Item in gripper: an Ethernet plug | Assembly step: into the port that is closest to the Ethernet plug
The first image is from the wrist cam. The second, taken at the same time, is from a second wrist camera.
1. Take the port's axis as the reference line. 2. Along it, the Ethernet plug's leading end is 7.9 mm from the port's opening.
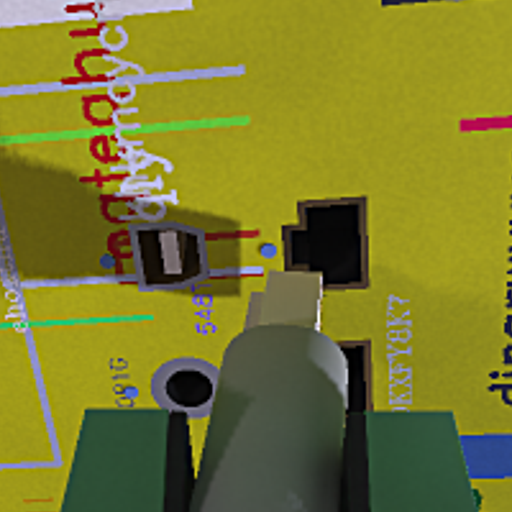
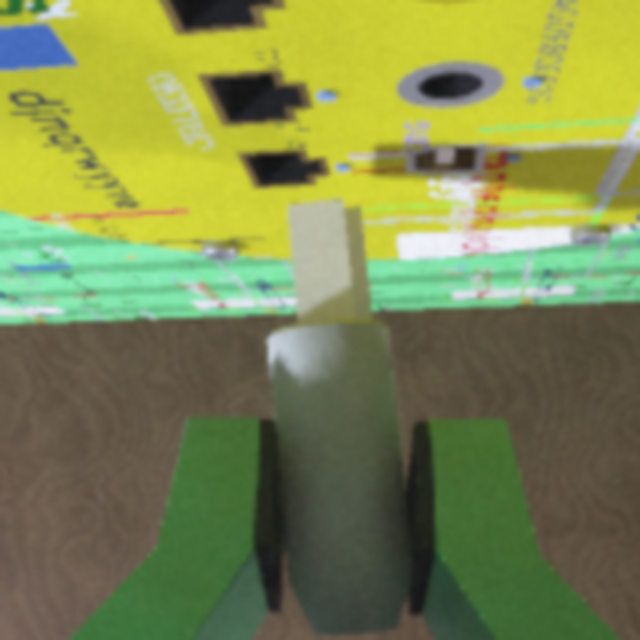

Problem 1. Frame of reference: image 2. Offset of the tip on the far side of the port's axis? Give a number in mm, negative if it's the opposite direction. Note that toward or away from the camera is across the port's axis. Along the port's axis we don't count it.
-5.0

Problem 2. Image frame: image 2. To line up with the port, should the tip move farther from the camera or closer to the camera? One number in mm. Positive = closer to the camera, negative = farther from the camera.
-5.0

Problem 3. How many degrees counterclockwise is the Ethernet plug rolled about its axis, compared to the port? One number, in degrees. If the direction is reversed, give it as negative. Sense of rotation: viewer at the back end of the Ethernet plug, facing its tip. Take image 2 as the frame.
-4.4

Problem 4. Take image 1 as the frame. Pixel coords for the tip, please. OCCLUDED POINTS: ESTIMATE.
[294, 309]

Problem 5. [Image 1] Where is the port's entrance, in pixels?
[333, 245]

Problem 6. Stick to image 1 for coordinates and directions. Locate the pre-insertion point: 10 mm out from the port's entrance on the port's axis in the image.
[336, 286]

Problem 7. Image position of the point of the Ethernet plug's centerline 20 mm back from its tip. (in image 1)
[280, 408]

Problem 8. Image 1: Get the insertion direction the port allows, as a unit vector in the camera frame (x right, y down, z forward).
[0.09, -0.57, 0.82]

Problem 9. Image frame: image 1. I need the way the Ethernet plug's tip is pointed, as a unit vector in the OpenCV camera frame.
[0.17, -0.57, 0.80]

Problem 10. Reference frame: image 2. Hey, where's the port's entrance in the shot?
[278, 169]

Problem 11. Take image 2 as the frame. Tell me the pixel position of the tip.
[316, 215]

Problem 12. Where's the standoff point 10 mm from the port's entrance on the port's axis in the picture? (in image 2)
[278, 243]

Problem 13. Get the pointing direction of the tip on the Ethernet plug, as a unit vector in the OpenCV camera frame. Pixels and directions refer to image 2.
[-0.08, -0.98, 0.18]

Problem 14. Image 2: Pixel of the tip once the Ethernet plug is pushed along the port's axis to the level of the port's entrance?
[315, 155]

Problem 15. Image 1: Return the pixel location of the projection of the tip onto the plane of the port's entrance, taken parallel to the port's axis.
[294, 276]

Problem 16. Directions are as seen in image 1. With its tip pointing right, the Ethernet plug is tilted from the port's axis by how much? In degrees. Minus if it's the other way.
+4.9

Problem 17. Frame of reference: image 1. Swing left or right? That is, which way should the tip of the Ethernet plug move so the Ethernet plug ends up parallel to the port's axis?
left

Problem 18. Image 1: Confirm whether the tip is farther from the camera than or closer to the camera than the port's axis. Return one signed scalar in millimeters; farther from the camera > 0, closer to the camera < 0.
+4.4

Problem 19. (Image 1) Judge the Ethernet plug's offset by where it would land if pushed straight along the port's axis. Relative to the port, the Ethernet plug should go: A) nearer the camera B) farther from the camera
A
